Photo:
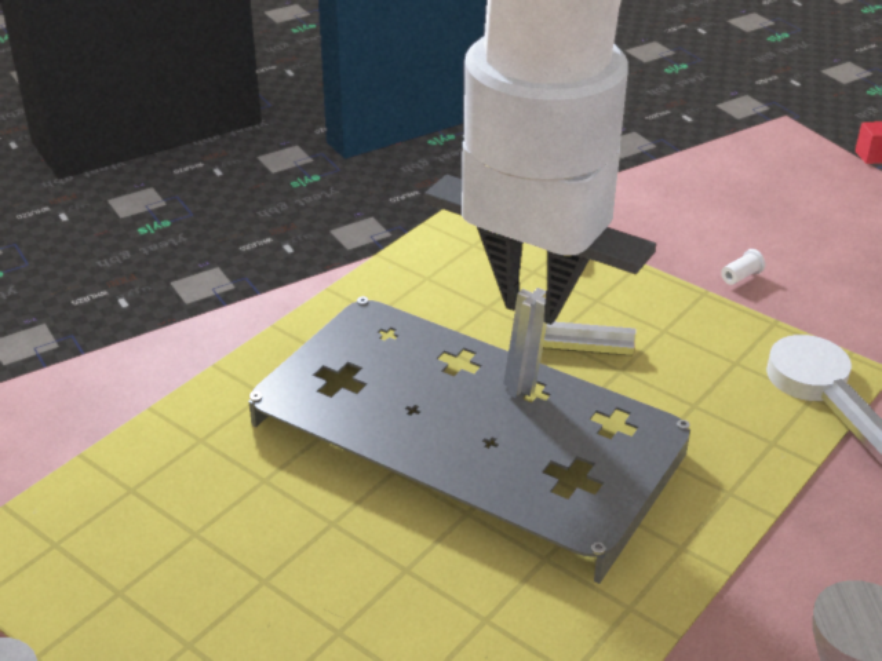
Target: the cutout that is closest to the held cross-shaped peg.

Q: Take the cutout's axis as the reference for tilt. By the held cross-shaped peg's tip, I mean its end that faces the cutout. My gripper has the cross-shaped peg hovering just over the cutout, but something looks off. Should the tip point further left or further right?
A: Further right.
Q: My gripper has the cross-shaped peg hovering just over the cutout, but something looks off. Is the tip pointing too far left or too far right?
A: Too far left.
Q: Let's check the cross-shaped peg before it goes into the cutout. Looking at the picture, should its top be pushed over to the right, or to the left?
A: Left
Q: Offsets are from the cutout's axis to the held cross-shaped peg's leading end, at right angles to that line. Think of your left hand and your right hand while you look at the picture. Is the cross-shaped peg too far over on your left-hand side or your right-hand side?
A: It's too far over on the left-hand side.
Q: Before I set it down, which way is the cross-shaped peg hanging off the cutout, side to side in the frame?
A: Left
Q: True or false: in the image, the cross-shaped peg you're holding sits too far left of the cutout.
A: True
